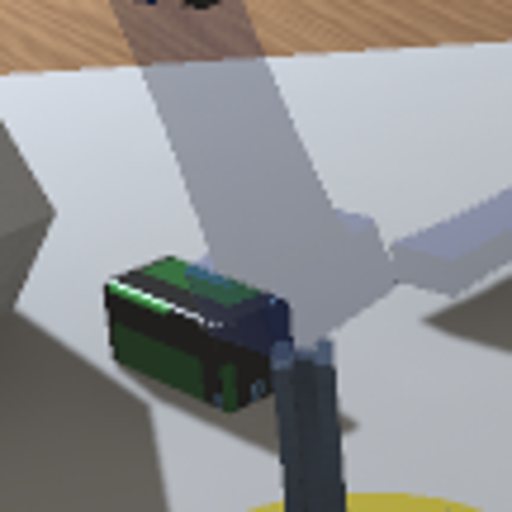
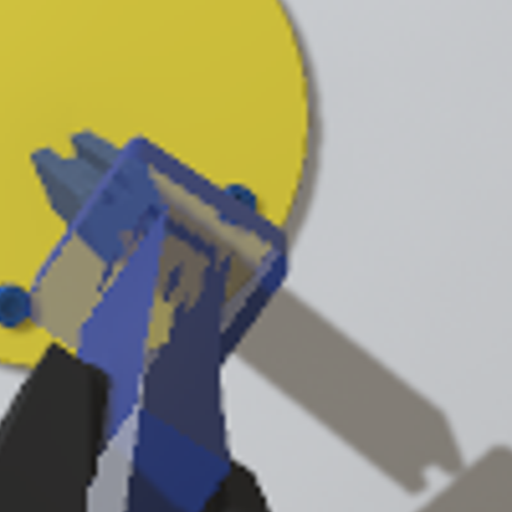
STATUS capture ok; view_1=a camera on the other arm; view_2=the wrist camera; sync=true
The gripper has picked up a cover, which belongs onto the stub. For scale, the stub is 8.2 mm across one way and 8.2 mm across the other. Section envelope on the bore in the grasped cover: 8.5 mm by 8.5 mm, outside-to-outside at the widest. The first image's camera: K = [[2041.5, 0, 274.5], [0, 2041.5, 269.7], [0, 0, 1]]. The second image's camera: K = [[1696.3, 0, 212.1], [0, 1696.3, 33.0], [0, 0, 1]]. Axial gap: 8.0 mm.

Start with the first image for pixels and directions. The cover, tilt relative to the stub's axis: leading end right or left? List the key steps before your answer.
Leading end at (303, 310)
30 mm back along its center line: (220, 105)
If it were straight, that would be at (283, 89)
The difference has a component of 65.0 px left
At about 8.08 px/mm, that's 65.0 / 8.08 = 8.0 mm
Its back end leans asin(8.0 / 30) = 15° that way, so its leading end points right
Final answer: right
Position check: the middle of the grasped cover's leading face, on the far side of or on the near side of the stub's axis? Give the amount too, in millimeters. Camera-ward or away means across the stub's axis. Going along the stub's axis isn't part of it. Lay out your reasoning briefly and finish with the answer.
The first image: leading end at (303, 310), stub at (302, 353)
The second image: leading end at (161, 258), stub at (126, 215)
Let g be the gap along the axis, d the offset away from the first image's camera, and s the offset to the right in the first image
s ≈ 0.6 mm
In the first image it looks 5.5 mm out along the axis: 0.91 g + 0.42 d = 5.5
In the second image it looks 5.6 mm out along the axis: 0.22 g - 0.87 d + 0.45 s = 5.6
Solving: g = 7.9 mm, d = -4.1 mm
Final answer: near side, 4.1 mm
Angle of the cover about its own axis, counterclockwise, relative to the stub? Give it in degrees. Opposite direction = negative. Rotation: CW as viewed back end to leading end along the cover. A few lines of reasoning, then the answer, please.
Across its leading end, its midline runs from (245, 349) to (360, 272)
Matched to the stub, that would run from (233, 334) to (374, 286)
So it's rolled about 35° counterclockwise
Final answer: 35
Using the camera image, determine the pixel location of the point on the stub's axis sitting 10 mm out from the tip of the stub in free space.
(296, 284)
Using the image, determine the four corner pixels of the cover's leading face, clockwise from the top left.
(206, 334), (319, 261), (403, 285), (286, 364)
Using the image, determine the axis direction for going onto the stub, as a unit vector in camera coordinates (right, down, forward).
[0.09, 0.92, 0.39]
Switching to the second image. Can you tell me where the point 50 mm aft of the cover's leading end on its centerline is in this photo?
(130, 457)
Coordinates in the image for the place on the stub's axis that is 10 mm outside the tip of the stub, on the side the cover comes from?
(143, 228)
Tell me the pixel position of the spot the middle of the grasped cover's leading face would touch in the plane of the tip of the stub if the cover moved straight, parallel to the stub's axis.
(146, 246)
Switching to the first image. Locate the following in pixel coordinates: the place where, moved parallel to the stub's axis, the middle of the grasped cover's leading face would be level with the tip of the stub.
(308, 366)
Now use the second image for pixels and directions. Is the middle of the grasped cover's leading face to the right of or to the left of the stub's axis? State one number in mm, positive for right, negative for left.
2.2
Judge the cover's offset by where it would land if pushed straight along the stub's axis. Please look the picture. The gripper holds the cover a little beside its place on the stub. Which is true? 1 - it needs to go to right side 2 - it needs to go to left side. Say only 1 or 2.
2
